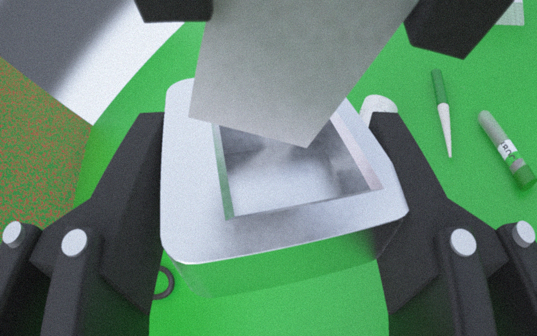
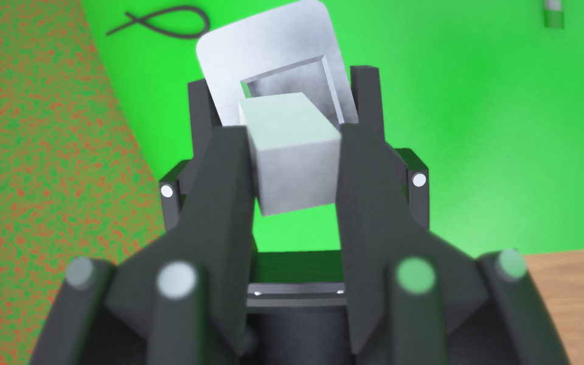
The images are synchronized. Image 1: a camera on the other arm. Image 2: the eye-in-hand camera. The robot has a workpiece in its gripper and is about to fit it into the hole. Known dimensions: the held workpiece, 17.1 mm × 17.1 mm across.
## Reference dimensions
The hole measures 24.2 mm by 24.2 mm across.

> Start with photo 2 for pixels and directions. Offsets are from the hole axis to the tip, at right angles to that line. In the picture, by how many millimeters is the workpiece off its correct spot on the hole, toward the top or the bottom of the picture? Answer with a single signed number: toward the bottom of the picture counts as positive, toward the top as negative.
+1.8 mm
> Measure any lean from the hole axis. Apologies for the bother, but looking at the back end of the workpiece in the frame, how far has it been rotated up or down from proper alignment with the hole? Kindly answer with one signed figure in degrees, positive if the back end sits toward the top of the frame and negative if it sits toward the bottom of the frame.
-11°
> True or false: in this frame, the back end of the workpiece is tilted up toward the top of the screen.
False
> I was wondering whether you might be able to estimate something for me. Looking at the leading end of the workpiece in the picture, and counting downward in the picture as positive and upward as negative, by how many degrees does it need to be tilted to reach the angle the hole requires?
+11°
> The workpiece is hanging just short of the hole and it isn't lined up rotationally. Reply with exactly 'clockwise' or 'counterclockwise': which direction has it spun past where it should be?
clockwise
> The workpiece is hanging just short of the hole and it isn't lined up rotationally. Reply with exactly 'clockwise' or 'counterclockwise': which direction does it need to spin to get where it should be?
counterclockwise
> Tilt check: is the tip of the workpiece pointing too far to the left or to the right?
left
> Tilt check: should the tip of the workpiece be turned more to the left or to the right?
right
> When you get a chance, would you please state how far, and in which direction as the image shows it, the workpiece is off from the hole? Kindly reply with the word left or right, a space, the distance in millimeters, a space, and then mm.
left 5.8 mm
